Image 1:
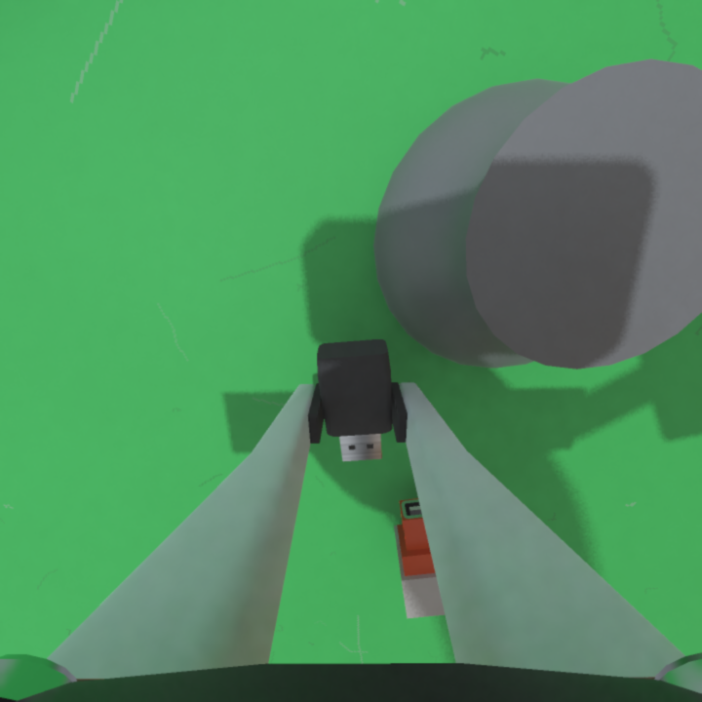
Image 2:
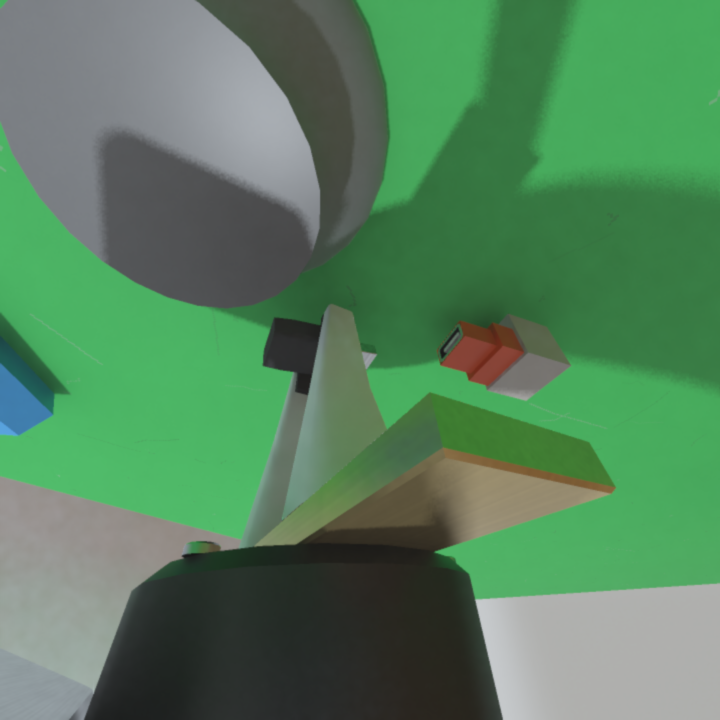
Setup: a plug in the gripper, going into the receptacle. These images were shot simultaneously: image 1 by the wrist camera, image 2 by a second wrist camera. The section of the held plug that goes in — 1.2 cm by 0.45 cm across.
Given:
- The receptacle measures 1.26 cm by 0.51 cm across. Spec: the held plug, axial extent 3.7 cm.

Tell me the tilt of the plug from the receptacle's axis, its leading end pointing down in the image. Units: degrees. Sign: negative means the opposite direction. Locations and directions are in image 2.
-3

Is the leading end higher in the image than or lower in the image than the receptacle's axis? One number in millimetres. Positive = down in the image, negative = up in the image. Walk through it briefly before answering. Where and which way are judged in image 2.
Leading end at [369, 360], receptacle at [449, 343]
Gap along the axis ≈ 24.3 mm
Pushed straight in, it lands at [426, 374]
Its miss has a component of 36.4 px down in the image
Scale that way ≈ 2.66 px/mm
Offset = 36.4 / 2.66 = 13.7 mm
Answer: 13.7

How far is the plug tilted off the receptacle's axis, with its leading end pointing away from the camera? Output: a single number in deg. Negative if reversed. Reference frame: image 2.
11

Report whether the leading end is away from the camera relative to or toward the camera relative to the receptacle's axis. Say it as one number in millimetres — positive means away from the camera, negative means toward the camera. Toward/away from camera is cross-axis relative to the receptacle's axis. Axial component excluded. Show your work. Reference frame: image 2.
Image 2: leading end at [369, 360], receptacle at [449, 343]
Image 1: leading end at [362, 454], receptacle at [424, 507]
Let g be the gap along the axis, d the offset away from image 2's camera, and s the offset downward in image 2
s ≈ 13.7 mm
In image 2 it looks 25.9 mm out along the axis: 0.87 g + 0.49 d - 0.03 s = 25.9
In image 1 it looks -17.0 mm across the axis (right is positive): -0.75 d - 0.67 s = -17.0
Solving: g = 24.4 mm, d = 10.4 mm
Answer: 10.4
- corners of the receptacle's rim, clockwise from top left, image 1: [404, 503], [441, 499], [445, 511], [406, 516]
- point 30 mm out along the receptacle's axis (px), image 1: [415, 429]
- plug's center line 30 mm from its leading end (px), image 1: [354, 372]
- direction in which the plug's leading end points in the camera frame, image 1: [0.08, 0.88, 0.47]
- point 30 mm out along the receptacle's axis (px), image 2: [372, 320]
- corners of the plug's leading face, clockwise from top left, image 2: [375, 345], [377, 354], [363, 374], [361, 365]
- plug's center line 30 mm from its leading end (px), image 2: [289, 346]
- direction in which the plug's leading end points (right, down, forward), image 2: [0.89, 0.16, 0.42]
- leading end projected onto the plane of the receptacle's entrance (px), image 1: [372, 516]

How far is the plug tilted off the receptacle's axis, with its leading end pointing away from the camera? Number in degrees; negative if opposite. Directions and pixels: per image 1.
10

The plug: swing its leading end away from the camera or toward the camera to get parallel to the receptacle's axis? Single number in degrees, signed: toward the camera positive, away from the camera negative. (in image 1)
10
